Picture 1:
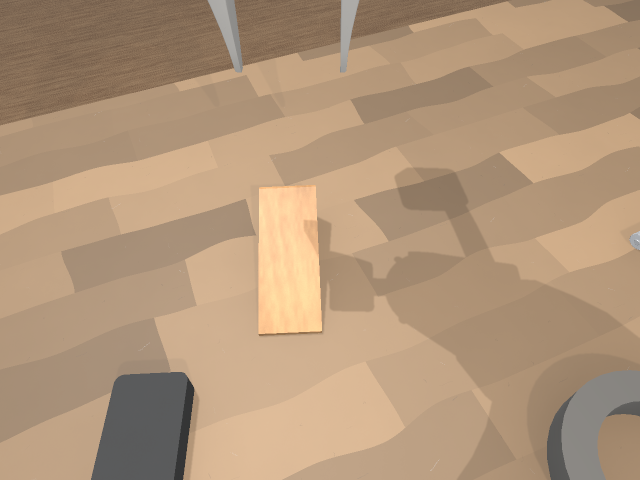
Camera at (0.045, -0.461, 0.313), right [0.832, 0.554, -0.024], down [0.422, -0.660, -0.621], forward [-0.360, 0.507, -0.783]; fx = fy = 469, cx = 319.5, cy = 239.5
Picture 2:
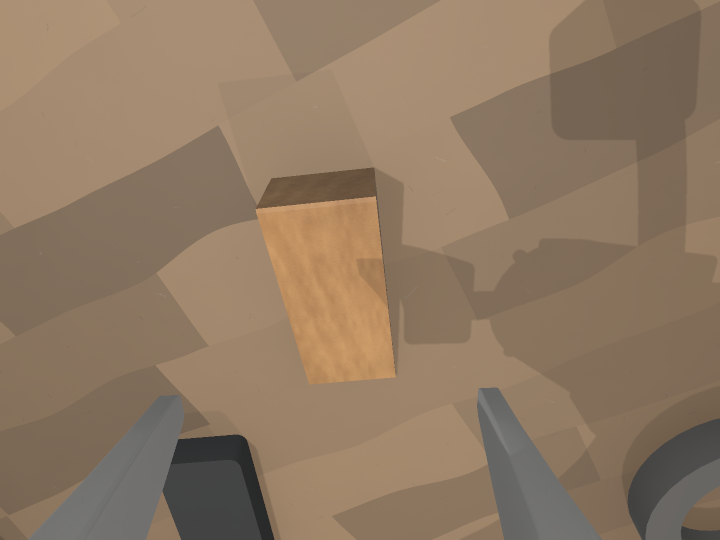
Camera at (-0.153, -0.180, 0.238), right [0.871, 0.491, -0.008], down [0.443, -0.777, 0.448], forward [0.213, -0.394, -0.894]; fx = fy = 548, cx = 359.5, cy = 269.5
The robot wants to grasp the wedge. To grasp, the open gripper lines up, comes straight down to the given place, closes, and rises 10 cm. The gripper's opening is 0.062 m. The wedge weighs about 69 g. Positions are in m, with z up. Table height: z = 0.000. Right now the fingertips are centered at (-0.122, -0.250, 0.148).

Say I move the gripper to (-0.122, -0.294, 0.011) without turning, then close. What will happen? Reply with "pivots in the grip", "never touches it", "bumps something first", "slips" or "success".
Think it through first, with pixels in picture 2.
Open fingertips: (234, 273) and (367, 269)
Their height above the table: 0.011 m
Way in: a finger hits the wedge at (368, 280).
Answer: bumps something first
